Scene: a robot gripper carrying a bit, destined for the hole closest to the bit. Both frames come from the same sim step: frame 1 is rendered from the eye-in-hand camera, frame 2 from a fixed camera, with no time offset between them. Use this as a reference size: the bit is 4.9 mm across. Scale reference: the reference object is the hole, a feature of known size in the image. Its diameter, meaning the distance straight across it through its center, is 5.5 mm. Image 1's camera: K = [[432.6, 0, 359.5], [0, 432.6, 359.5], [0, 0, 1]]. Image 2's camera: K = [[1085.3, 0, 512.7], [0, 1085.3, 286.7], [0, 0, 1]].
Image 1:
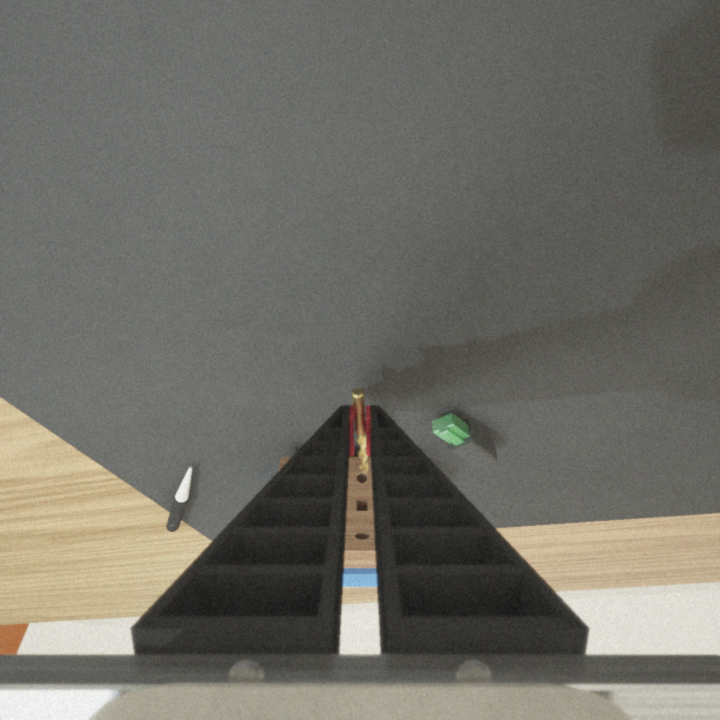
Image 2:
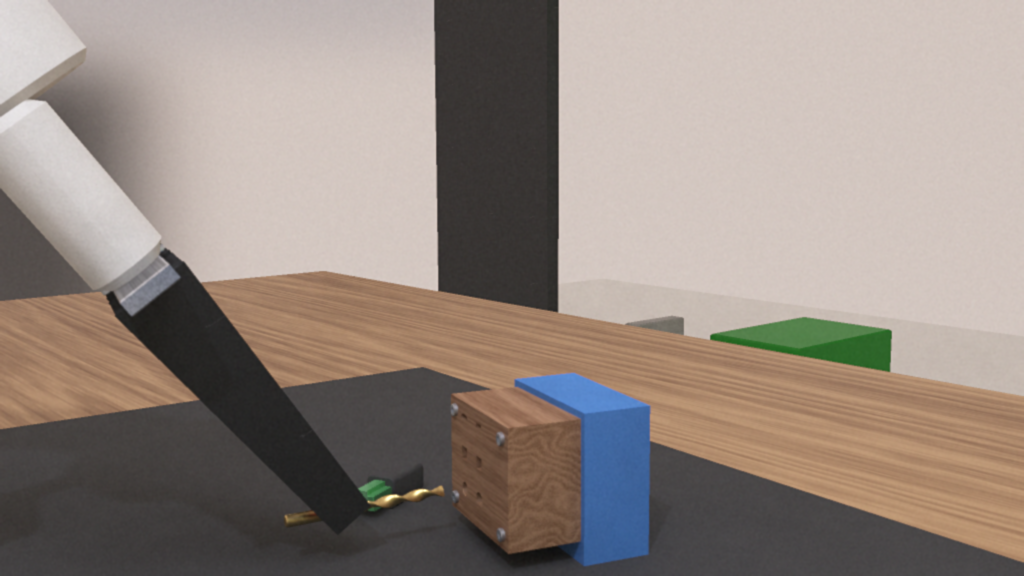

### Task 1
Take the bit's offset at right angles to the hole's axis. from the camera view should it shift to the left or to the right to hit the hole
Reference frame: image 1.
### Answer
to the left

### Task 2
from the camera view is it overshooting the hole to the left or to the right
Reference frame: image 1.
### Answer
to the right

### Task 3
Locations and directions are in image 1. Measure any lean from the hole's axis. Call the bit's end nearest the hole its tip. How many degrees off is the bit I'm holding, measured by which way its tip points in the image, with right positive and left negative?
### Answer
3°

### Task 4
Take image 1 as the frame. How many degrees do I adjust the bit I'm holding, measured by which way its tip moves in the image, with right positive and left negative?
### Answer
-3°

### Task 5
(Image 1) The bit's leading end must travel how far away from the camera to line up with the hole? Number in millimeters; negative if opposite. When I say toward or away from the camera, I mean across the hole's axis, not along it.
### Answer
0.0

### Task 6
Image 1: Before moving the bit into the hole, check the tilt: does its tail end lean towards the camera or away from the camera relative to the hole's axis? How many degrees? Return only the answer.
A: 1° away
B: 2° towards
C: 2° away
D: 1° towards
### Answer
C
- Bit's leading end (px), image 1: [363, 469]
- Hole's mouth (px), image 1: [362, 477]
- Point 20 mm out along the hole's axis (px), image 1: [362, 459]
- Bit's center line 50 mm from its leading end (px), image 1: [359, 413]
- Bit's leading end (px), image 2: [442, 491]
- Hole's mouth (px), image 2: [465, 488]
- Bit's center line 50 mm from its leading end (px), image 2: [322, 514]
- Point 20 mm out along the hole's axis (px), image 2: [418, 495]
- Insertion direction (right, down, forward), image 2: [0.91, -0.06, 0.40]
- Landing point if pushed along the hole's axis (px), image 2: [464, 488]
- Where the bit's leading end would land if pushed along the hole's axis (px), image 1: [363, 477]

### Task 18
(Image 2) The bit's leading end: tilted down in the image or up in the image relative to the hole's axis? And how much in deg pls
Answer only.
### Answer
Up, 3°
